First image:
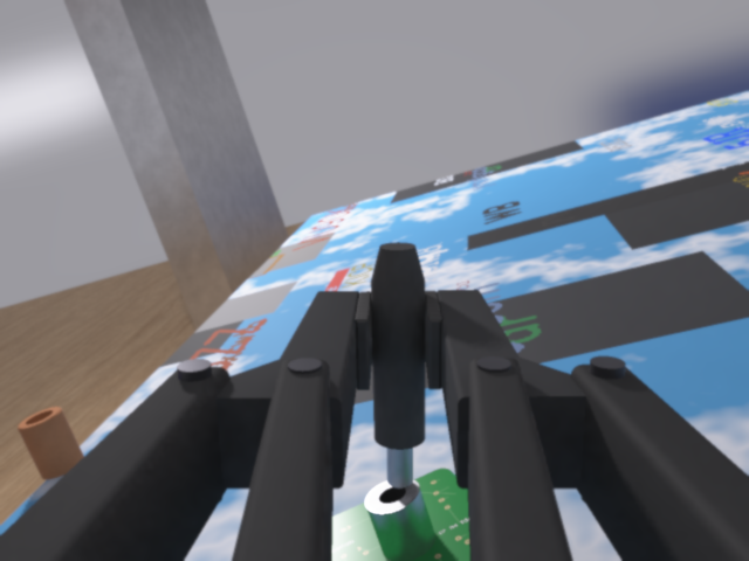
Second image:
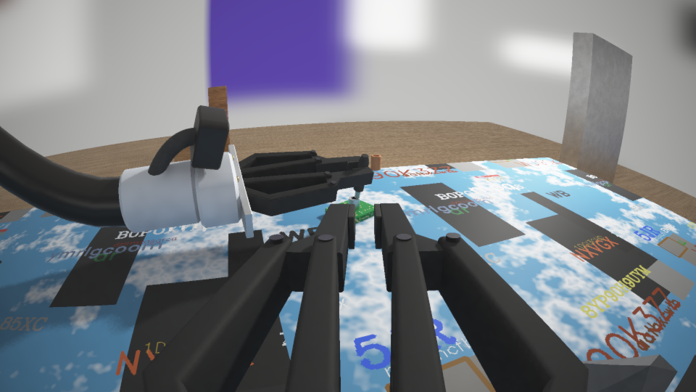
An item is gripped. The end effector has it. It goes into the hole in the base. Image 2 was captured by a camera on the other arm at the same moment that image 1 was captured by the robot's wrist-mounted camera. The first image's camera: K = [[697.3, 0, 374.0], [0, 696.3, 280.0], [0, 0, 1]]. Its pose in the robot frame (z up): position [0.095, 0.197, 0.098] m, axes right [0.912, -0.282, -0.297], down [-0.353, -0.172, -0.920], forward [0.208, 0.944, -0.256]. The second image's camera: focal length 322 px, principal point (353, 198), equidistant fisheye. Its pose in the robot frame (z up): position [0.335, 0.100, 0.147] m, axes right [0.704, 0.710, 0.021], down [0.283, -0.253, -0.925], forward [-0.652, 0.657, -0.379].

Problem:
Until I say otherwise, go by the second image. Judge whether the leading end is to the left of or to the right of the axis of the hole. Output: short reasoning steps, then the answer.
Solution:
Leading end at (356, 197), hole at (354, 197)
Gap along the axis ≈ 0.7 mm
Pushed straight in, it lands at (356, 198)
Its miss has a component of 2.7 px to the right
Scale that way ≈ 0.94 px/mm
Offset = 2.7 / 0.94 = 2.9 mm
=> Right
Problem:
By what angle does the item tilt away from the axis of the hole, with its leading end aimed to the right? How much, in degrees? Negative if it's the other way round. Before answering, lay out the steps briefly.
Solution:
Leading end at (356, 197)
50 mm back along its center line: (364, 156)
If it were straight, that would be at (358, 151)
The difference has a component of 6.8 px to the right
At about 1.01 px/mm, that's 6.8 / 1.01 = 6.7 mm
Its tail end leans asin(6.7 / 50) = 8° that way, so its leading end points to the left
=> -8
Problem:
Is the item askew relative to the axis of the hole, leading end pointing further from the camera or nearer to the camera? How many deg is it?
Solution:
Further, 14°
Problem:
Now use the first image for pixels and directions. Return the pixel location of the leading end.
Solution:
(400, 484)
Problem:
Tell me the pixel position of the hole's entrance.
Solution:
(392, 495)
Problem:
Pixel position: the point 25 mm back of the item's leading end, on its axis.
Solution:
(398, 374)
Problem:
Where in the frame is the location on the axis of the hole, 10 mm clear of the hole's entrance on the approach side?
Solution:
(378, 454)
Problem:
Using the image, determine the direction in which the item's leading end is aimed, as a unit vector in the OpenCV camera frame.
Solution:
[0.02, 0.96, 0.27]
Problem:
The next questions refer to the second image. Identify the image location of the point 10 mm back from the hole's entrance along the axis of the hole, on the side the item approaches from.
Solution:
(354, 189)
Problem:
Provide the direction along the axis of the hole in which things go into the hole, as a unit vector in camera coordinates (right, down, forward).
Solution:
[-0.02, 0.93, 0.38]
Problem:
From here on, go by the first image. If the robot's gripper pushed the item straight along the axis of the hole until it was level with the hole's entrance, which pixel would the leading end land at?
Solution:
(401, 486)
